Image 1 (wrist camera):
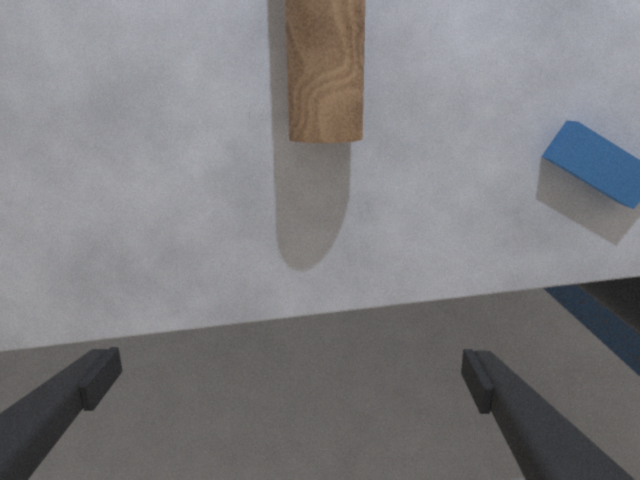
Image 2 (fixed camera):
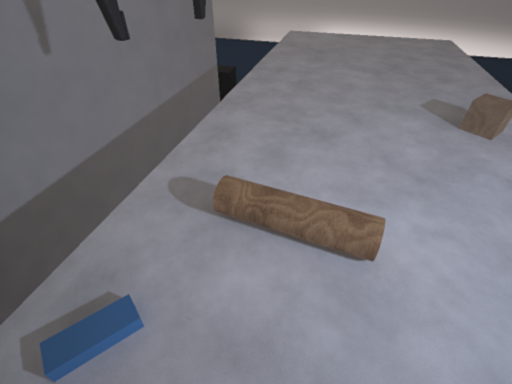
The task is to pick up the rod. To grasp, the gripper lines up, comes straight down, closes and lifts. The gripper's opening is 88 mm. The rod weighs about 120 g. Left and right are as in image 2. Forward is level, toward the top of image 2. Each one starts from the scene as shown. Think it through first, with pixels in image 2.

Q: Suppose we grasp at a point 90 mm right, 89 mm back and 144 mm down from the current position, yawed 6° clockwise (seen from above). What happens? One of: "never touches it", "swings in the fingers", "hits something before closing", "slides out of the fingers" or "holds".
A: Open fingertips: [254, 276] and [299, 207]
Their height above the table: 25 mm
Way in: a finger hits the rod at [304, 198].
Answer: hits something before closing

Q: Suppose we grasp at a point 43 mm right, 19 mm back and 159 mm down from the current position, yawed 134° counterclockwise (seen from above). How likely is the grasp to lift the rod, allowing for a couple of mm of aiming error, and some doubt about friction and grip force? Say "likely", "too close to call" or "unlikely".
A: Open fingertips: [190, 207] and [268, 189]
Their height above the table: 10 mm
Way in: clear.
The fingers overlap it by 30 mm from their tips.
They only catch its edge, so the first finger pushes it aside.
Answer: unlikely
